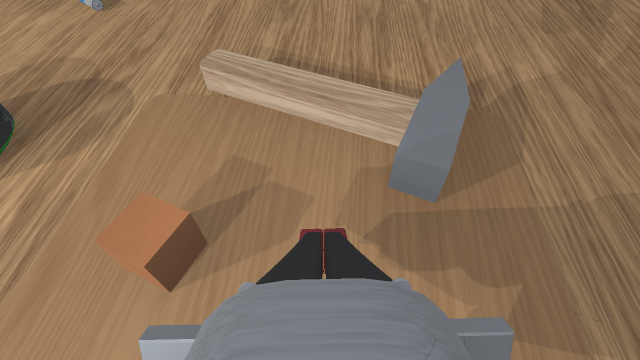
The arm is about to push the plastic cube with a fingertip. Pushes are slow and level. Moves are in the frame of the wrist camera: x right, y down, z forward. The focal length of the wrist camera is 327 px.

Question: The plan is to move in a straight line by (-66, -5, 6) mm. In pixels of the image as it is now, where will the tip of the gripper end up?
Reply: (173, 228)

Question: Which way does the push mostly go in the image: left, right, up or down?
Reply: left

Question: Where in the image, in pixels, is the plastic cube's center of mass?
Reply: (156, 242)

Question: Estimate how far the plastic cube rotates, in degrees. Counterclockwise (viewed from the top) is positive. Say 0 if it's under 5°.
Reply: 25

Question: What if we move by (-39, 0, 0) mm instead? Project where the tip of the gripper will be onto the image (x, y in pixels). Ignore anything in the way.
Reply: (231, 241)

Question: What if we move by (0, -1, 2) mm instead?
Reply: (324, 238)

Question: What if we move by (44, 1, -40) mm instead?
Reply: (471, 269)
